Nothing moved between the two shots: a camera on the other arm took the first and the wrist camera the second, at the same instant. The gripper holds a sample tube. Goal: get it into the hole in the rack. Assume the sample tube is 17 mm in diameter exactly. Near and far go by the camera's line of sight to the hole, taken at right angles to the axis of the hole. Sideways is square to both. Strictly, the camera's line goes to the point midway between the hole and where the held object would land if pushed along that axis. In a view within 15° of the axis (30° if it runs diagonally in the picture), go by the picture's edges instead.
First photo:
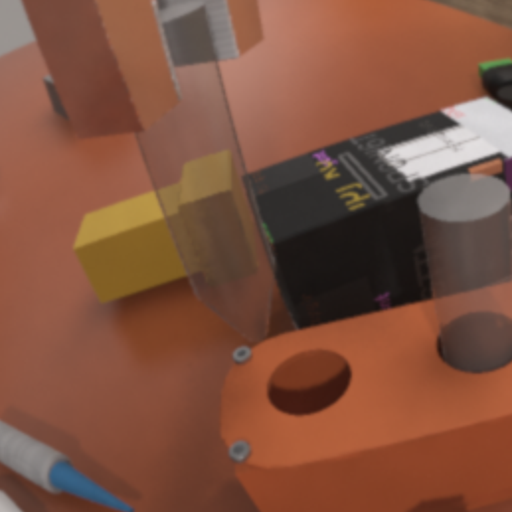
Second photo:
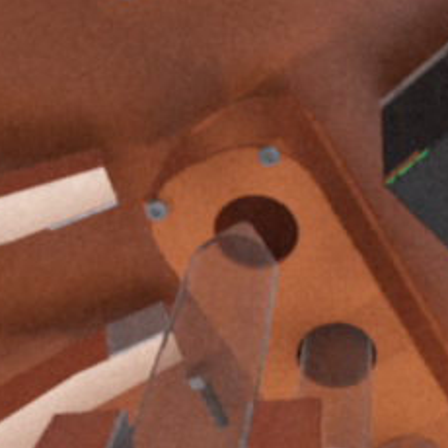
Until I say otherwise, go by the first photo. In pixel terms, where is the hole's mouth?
(308,380)
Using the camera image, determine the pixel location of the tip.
(257,335)
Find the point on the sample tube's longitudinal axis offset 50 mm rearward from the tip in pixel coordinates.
(179,112)
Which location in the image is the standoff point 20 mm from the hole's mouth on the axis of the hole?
(281,311)
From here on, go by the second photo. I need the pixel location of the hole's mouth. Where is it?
(256,232)
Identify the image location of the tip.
(243,231)
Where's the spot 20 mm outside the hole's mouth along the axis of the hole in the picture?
(242,285)
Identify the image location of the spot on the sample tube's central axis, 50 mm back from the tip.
(198,409)
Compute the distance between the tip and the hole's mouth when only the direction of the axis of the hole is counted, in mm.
12.9 mm
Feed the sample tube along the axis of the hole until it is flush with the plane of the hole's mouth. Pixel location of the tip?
(252,200)
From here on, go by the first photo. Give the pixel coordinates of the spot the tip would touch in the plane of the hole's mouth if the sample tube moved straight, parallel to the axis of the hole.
(275,377)
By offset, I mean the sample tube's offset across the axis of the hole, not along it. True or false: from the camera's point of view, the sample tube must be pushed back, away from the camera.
False
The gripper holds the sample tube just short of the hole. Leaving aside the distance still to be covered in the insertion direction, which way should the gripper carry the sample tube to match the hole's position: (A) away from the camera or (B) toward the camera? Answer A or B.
B
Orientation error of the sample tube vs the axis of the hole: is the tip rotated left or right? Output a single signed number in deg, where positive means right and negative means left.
-1
